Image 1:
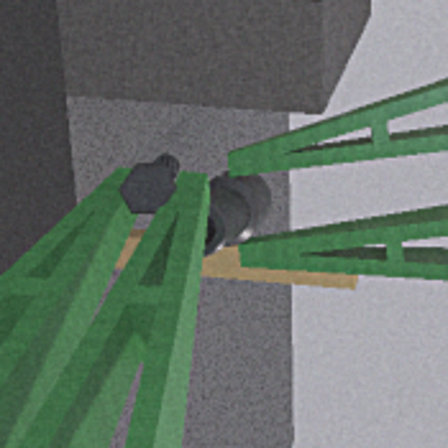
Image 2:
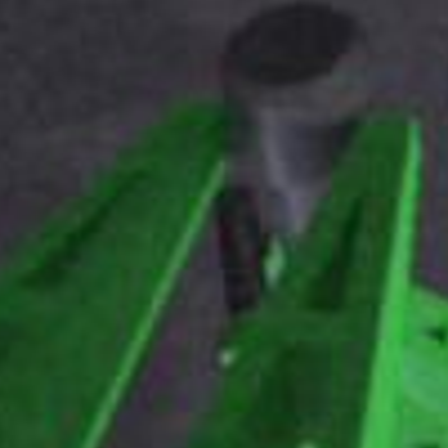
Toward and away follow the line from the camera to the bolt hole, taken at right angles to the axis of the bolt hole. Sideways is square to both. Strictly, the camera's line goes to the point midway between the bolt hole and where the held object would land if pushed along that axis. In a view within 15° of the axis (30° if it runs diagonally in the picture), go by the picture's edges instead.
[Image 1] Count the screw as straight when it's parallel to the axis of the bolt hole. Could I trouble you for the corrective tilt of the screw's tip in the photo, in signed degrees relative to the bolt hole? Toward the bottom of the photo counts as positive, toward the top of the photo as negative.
+6.2°

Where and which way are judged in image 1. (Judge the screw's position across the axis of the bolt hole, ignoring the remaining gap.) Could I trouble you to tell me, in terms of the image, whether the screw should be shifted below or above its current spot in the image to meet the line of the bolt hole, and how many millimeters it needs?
Below, 10.7 mm

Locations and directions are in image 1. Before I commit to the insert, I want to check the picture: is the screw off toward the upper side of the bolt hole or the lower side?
It's off toward the upper side in the picture.

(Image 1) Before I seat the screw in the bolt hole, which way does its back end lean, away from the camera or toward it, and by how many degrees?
Toward the camera, by 9.3 degrees.
